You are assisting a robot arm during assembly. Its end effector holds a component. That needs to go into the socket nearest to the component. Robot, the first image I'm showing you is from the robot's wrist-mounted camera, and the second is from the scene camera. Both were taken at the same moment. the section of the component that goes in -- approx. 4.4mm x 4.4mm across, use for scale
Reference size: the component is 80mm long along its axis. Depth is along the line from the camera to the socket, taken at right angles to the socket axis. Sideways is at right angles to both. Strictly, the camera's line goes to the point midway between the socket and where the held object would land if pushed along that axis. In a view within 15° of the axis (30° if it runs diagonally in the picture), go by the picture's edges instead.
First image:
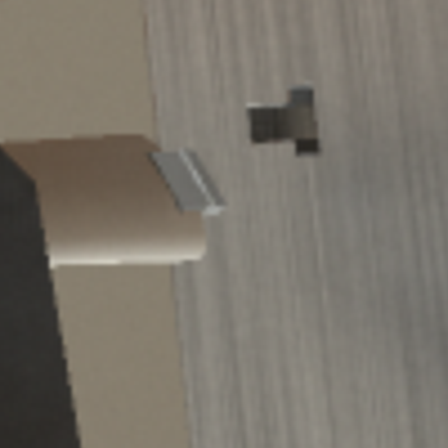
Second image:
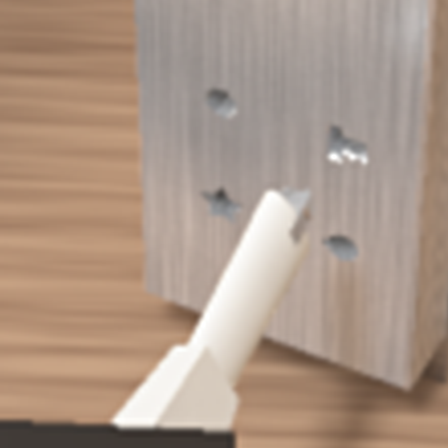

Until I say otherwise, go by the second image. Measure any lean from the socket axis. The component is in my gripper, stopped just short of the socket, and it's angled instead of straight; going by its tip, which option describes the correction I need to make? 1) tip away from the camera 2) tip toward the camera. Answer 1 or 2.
2
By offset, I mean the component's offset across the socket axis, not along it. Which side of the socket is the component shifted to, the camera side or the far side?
The camera side, 5.1 mm.
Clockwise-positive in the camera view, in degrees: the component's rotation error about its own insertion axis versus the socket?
-27°
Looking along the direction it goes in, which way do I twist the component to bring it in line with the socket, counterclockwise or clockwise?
Twist it 27° clockwise.
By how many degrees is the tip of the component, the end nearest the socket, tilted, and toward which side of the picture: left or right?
6° to the left
